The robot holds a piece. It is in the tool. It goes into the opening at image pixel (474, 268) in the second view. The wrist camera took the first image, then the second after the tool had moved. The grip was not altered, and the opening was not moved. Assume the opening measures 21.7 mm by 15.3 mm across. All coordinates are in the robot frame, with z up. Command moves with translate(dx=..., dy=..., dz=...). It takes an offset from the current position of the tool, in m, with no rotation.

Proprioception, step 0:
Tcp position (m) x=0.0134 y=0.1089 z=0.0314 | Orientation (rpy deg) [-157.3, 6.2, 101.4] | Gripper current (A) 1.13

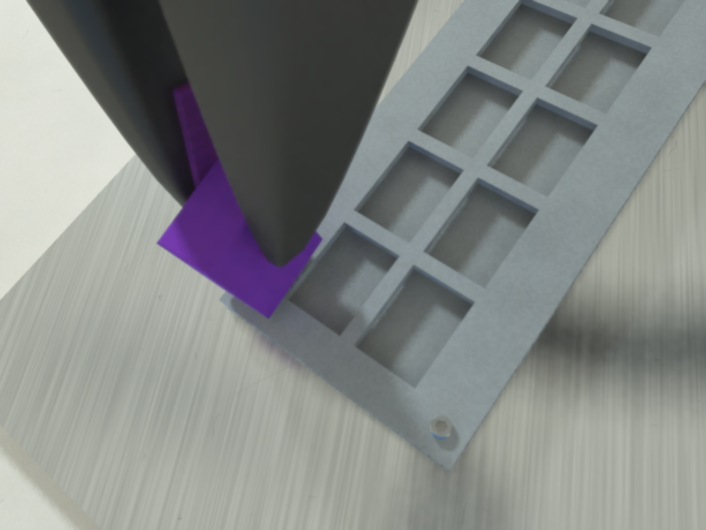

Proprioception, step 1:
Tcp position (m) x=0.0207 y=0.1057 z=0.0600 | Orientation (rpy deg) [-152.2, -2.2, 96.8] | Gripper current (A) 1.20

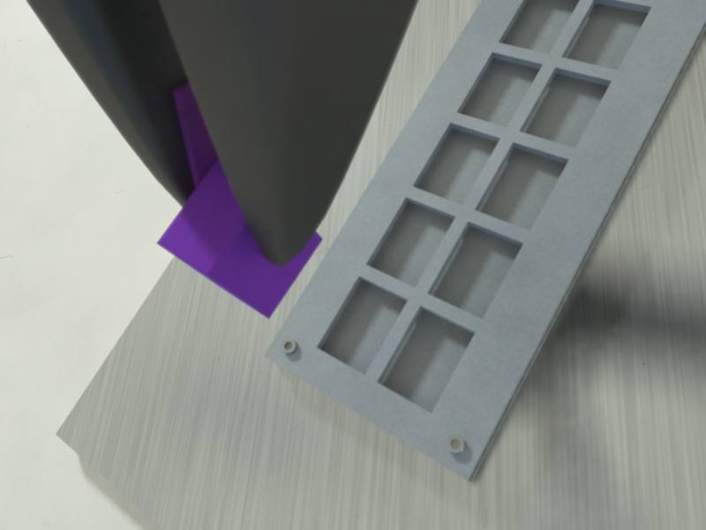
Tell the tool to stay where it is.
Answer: translate(dx=0.0000, dy=0.0000, dz=0.0000)
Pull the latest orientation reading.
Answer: [-152.2, -2.2, 96.8]
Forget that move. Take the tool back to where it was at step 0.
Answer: translate(dx=-0.0073, dy=0.0032, dz=-0.0286)
